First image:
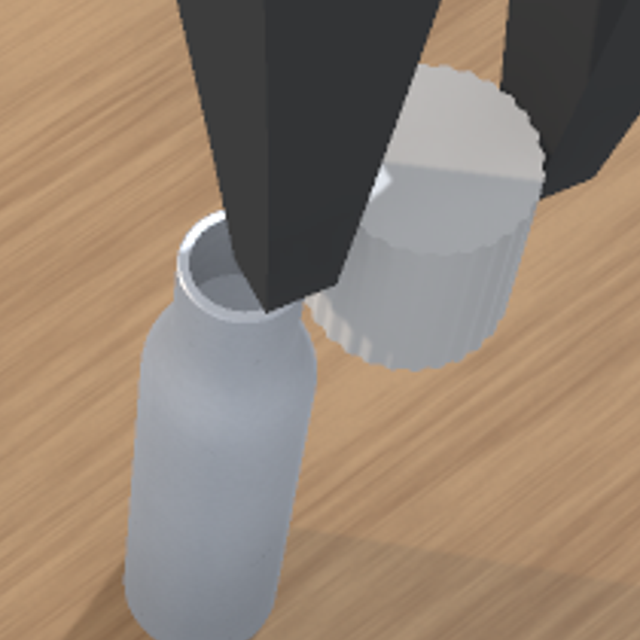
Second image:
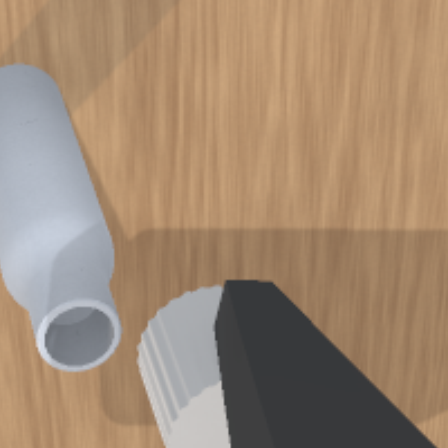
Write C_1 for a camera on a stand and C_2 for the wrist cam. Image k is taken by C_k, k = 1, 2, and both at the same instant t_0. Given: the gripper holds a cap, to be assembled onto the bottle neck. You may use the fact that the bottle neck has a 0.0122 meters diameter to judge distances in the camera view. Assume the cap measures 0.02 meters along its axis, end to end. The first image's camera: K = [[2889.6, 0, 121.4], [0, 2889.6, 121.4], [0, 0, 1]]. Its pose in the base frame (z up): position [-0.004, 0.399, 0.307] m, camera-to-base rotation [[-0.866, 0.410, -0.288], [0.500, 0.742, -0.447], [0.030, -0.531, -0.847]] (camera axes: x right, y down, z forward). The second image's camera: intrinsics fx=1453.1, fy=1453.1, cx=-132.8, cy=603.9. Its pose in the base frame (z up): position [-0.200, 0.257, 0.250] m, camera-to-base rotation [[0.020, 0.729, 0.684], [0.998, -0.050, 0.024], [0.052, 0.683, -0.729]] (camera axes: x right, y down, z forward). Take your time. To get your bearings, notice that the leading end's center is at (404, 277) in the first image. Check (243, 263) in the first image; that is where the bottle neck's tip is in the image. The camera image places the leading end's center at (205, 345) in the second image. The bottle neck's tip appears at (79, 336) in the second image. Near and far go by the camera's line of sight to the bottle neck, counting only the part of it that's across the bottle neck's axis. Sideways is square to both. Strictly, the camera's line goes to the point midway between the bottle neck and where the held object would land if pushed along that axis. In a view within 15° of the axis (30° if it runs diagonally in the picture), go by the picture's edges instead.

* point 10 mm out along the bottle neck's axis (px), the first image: (250, 209)
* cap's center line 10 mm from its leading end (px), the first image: (418, 219)
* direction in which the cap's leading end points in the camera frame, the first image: [-0.03, 0.53, 0.85]
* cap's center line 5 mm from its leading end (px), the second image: (214, 366)
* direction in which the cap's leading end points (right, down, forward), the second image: [-0.05, -0.68, 0.73]
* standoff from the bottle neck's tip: 14 mm
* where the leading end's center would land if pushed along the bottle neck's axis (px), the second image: (183, 291)
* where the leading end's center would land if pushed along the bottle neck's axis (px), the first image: (387, 351)
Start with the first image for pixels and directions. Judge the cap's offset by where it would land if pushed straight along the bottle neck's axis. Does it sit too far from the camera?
No.
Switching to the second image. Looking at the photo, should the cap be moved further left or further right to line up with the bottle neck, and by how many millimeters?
Further left, 16 mm
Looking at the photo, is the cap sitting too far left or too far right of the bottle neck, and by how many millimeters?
Too far right, 16 mm
